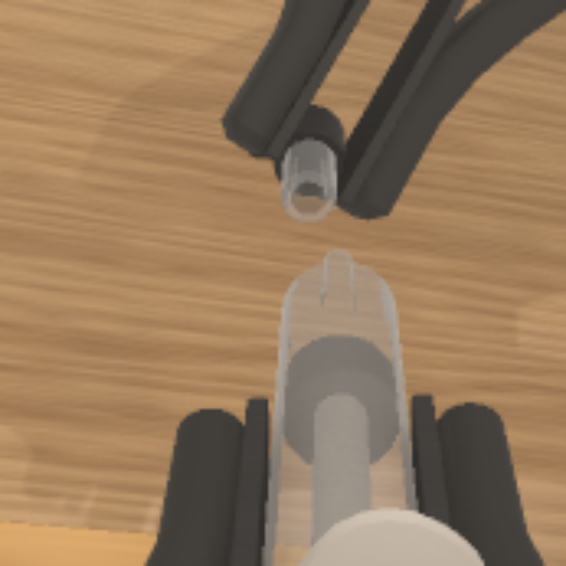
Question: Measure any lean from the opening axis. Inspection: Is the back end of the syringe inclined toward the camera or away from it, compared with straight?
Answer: The back end is inclined 2.1° toward the camera.
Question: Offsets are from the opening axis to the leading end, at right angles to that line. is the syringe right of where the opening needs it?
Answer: yes
